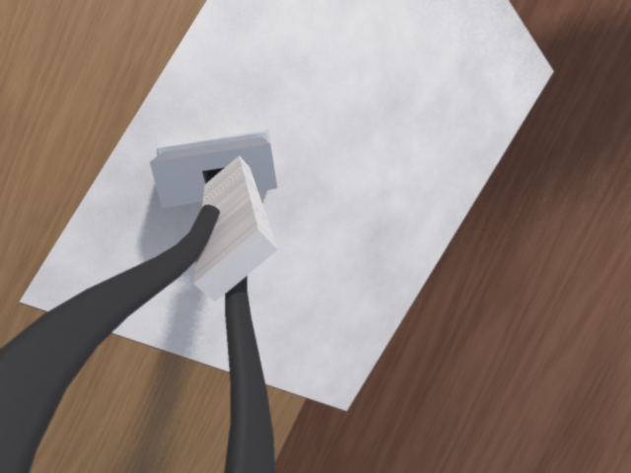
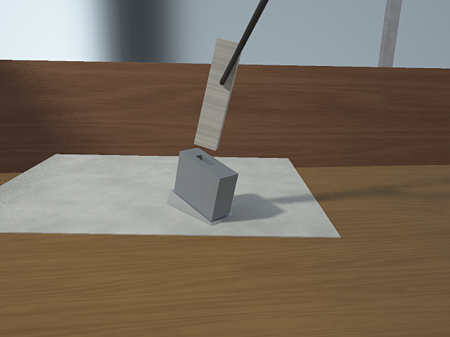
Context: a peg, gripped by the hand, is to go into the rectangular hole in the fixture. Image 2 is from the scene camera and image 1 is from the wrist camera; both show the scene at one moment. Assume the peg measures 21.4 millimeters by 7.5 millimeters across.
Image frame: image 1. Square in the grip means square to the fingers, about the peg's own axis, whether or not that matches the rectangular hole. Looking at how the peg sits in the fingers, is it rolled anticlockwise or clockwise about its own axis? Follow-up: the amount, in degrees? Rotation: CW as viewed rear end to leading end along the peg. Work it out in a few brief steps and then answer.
Across its leading end, its midline runs from (210, 190) to (244, 161)
Square in the fingers, that would run from (212, 193) to (242, 159)
So it's rolled about 8° clockwise
Final answer: clockwise, 8°
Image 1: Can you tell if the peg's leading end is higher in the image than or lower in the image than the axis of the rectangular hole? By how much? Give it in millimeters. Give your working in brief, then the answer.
Leading end at (227, 176), rectangular hole at (225, 175)
Gap along the axis ≈ 14.3 mm
Pushed straight in, it lands at (227, 171)
Its miss has a component of 3.5 px toward the top of the picture
Scale that way ≈ 1.98 px/mm
Offset = 3.5 / 1.98 = 1.8 mm
Final answer: higher, 1.8 mm
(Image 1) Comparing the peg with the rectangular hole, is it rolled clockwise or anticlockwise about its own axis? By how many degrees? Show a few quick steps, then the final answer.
Across its leading end, its midline runs from (210, 190) to (244, 161)
Matched to the rectangular hole, that would run from (204, 180) to (249, 172)
So it's rolled about 31° anticlockwise
Final answer: anticlockwise, 31°
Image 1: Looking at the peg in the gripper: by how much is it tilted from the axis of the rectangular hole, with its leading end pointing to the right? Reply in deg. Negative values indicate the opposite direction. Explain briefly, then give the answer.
Leading end at (227, 176)
50 mm back along its center line: (230, 209)
If it were straight, that would be at (228, 200)
The difference has a component of 1.4 px to the right
At about 2.88 px/mm, that's 1.4 / 2.88 = 0.5 mm
Its rear end leans asin(0.5 / 50) = 1° that way, so its leading end points to the left
Final answer: -1
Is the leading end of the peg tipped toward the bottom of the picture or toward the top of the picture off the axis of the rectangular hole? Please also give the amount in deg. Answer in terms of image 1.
up, 4°
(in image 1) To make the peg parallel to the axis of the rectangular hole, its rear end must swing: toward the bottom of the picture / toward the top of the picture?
up
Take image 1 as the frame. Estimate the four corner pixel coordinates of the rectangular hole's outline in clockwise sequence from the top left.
(202, 170), (245, 164), (248, 179), (205, 186)
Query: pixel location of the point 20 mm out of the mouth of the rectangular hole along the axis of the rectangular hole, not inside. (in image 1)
(225, 182)
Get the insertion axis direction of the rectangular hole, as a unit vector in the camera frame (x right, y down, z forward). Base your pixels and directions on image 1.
[-0.22, -0.31, 0.93]
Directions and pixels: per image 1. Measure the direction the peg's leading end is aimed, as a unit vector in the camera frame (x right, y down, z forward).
[-0.22, -0.38, 0.90]
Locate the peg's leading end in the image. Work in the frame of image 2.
(205, 146)
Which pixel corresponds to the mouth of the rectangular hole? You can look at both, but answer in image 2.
(205, 160)
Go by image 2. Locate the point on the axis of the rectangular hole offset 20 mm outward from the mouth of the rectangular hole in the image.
(208, 140)
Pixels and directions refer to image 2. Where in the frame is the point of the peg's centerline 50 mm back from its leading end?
(217, 94)
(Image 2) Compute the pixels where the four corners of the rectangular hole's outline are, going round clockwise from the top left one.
(195, 155), (201, 154), (215, 164), (209, 165)
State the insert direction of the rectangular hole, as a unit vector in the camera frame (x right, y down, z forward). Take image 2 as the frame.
[-0.18, 0.88, 0.44]
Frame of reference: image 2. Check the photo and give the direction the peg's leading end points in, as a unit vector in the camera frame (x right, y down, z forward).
[-0.23, 0.89, 0.39]
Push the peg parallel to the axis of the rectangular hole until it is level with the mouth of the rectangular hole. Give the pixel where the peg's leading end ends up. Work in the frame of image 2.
(203, 159)
